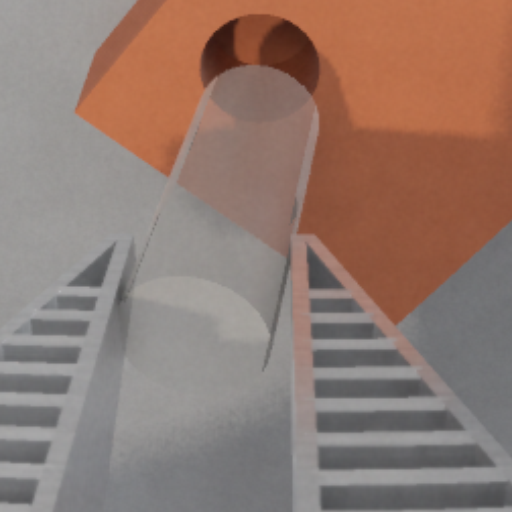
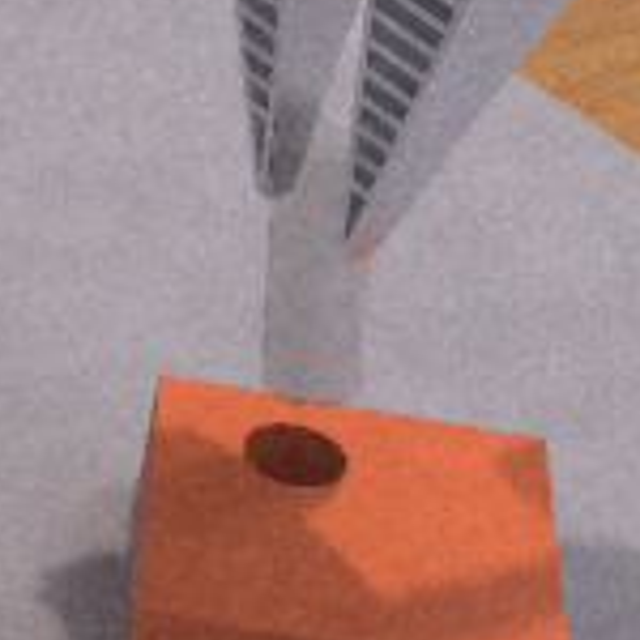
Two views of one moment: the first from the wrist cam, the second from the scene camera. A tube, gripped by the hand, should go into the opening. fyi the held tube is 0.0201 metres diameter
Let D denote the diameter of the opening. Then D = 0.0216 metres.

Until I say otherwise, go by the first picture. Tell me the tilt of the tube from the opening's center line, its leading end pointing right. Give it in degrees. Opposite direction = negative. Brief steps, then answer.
Leading end at (259, 116)
50 mm back along its center line: (199, 313)
If it were straight, that would be at (253, 300)
The difference has a component of 53.8 px left
At about 7.84 px/mm, that's 53.8 / 7.84 = 6.9 mm
Its rear end leans asin(6.9 / 50) = 8° that way, so its leading end points right
=> 8

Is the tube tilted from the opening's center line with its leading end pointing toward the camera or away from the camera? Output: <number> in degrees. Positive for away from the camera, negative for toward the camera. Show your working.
If it were straight, the tube would be seen about 28° from end-on
It's seen about 32° from end-on
Its rear end leans 32 - 28 = 4° away from the camera, so its leading end points toward the camera
=> -4
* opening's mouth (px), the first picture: (259, 69)
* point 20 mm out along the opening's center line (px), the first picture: (257, 122)
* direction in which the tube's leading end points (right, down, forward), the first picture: [0.15, -0.53, 0.84]
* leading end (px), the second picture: (311, 383)
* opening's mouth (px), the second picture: (295, 454)
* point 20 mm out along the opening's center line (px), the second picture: (313, 374)
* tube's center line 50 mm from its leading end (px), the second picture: (325, 158)
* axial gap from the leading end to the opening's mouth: 17.8 mm
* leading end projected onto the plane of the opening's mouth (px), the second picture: (295, 455)
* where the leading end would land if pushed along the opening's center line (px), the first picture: (260, 69)
